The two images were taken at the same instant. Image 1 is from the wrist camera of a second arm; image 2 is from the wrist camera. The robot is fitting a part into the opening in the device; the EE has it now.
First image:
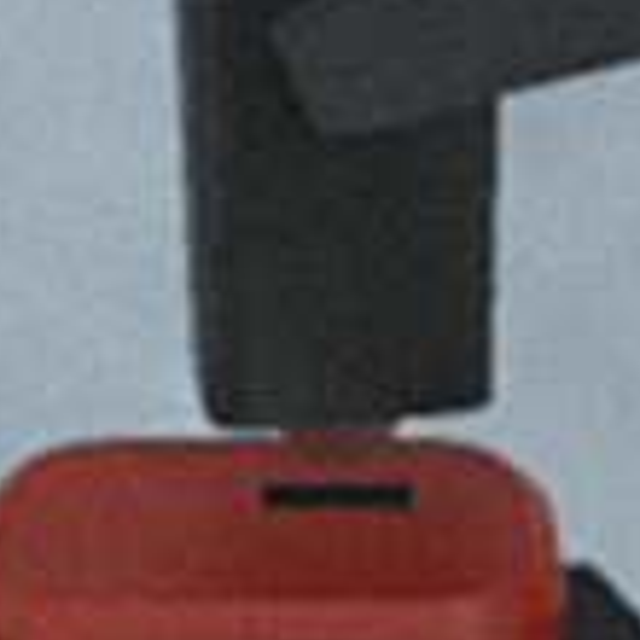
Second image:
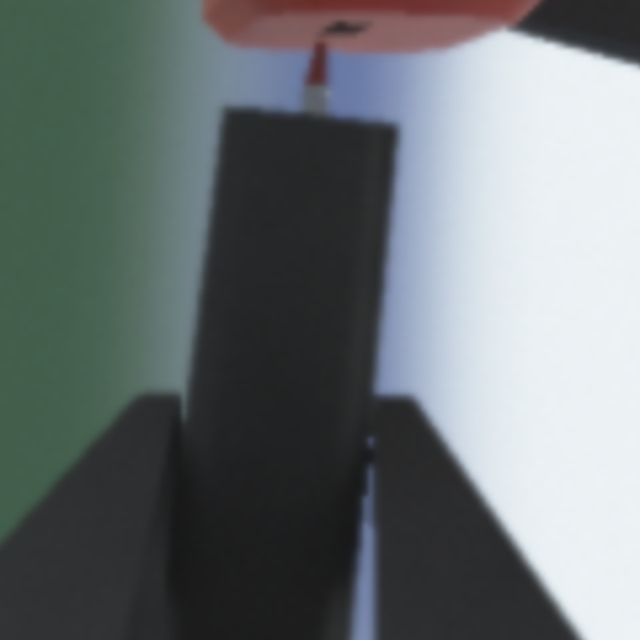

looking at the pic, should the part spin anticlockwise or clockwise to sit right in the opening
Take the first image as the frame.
clockwise
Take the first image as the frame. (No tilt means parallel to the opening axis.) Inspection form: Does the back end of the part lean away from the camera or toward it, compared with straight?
The back end leans 5° away from the camera.
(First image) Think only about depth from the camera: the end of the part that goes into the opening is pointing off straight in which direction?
Toward the camera
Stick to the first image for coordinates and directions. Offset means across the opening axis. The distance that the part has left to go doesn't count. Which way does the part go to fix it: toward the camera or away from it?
Toward the camera, 2 mm.
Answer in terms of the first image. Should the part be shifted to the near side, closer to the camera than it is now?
Yes
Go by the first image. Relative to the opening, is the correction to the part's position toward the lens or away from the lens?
Toward the lens
